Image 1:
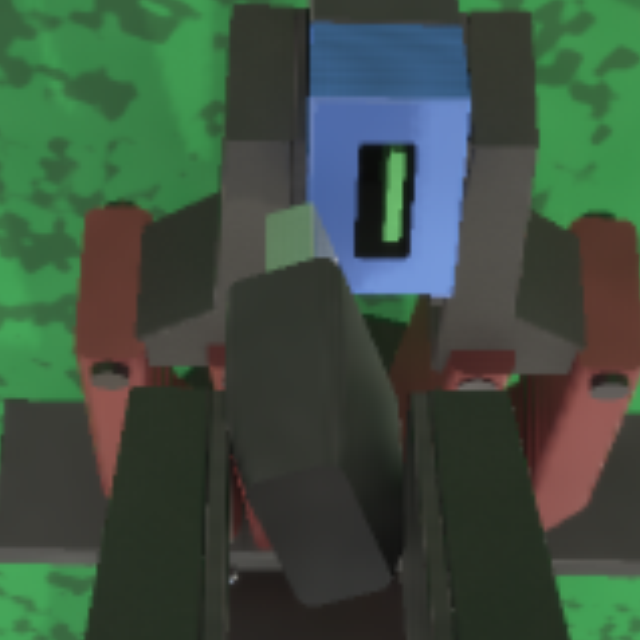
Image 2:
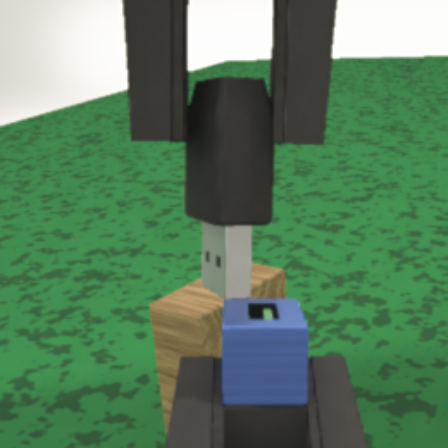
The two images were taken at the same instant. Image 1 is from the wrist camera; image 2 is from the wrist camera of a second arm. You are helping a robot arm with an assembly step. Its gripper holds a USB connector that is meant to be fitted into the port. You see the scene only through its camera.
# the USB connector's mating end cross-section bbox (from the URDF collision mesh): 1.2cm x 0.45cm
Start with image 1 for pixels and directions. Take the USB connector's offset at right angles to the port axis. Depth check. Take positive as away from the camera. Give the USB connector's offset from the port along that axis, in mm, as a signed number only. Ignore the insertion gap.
+3

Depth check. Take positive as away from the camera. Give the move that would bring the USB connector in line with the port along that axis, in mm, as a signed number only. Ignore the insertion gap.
-3

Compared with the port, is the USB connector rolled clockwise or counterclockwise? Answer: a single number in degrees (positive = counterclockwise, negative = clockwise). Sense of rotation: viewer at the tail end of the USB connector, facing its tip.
21

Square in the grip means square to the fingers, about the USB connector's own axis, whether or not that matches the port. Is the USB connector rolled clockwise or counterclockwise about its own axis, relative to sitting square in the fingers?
Counterclockwise

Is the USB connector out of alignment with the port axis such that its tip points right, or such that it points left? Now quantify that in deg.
Left, 1°
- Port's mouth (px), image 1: (384, 202)
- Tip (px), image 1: (311, 259)
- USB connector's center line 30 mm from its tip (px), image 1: (319, 499)
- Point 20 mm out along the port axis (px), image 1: (392, 346)
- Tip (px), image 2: (225, 292)
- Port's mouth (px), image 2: (263, 311)
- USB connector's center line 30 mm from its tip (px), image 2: (228, 106)
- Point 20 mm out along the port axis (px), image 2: (263, 193)
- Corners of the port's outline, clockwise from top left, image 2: (247, 303), (275, 303), (279, 319), (248, 319)
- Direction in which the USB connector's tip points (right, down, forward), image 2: [-0.02, 0.98, 0.21]
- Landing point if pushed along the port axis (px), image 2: (225, 315)
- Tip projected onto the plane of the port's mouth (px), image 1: (311, 232)

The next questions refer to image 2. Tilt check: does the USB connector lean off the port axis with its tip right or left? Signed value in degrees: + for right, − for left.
-1
